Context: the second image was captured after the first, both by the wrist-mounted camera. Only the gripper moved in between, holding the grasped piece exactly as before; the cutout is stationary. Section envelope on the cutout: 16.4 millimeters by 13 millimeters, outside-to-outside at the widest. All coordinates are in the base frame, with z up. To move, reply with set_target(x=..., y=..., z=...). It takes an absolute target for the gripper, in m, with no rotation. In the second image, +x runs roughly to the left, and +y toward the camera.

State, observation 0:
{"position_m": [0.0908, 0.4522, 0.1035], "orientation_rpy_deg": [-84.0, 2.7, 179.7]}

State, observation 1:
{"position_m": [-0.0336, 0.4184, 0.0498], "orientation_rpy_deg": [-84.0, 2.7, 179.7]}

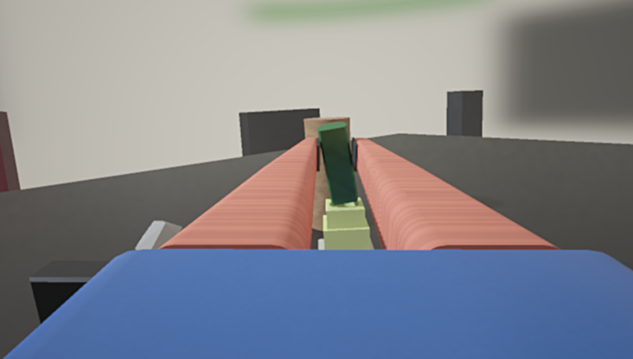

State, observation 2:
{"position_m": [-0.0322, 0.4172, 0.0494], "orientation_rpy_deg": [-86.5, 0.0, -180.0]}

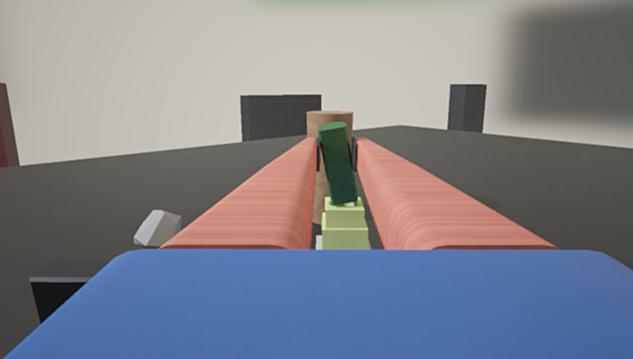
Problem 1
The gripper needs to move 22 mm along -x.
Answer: set_target(x=-0.0542, y=0.4172, z=0.0494)
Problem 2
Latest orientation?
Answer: [-86.5, 0.0, -180.0]
